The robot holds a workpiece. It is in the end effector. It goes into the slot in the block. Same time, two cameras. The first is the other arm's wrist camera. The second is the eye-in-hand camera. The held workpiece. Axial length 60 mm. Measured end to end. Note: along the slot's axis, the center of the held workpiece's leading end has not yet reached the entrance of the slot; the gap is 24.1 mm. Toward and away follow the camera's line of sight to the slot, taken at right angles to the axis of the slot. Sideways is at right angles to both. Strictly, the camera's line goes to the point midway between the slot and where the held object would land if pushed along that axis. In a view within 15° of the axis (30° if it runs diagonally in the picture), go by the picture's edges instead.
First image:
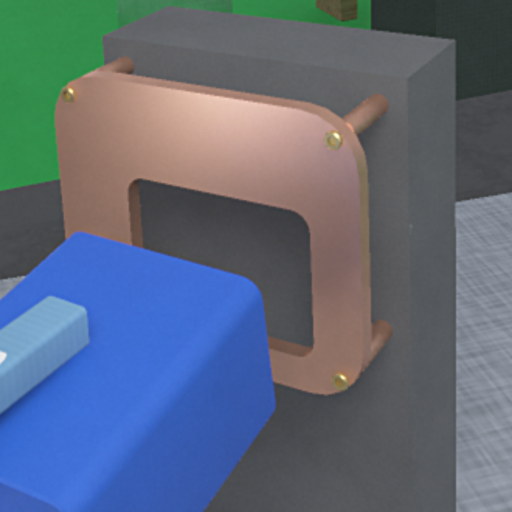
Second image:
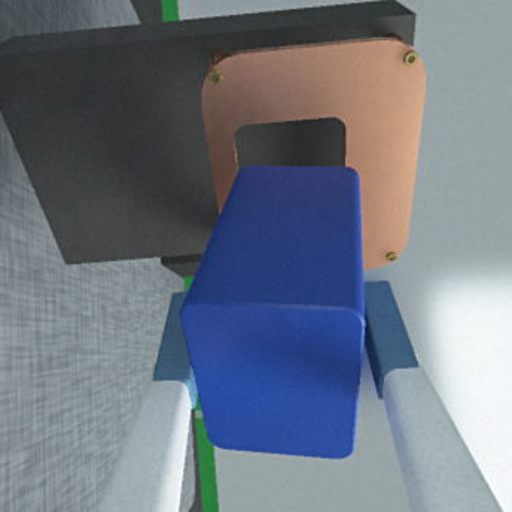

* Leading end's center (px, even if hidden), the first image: [171, 320]
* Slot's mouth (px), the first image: [217, 265]
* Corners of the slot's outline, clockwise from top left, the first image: [126, 175], [309, 213], [314, 361], [136, 311]
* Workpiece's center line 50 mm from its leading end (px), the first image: [14, 496]
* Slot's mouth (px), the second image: [292, 191]
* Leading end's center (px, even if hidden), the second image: [298, 238]
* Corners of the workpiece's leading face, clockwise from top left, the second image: [236, 166], [359, 167], [350, 299], [250, 294]
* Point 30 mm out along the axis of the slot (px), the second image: [299, 239]
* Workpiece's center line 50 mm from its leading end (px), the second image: [279, 357]
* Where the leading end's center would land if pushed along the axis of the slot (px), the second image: [293, 200]
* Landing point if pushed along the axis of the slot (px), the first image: [230, 269]

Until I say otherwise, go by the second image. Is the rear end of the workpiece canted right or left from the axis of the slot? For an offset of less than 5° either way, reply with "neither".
Left

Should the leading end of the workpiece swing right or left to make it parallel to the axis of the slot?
Left

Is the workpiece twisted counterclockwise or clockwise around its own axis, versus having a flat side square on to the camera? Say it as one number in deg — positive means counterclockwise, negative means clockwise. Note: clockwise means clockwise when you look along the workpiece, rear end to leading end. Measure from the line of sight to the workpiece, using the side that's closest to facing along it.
8.5

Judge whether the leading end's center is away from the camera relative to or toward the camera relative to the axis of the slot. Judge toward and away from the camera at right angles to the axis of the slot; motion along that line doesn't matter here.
Away

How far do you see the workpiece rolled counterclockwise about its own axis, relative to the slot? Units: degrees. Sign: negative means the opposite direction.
-1.3

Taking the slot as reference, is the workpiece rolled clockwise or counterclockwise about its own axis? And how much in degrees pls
Clockwise, 1.3°

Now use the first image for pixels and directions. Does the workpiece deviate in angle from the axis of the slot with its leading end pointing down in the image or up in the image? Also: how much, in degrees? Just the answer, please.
Up, 6.0°

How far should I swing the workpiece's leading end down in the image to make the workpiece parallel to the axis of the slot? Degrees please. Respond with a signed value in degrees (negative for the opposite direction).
6.0
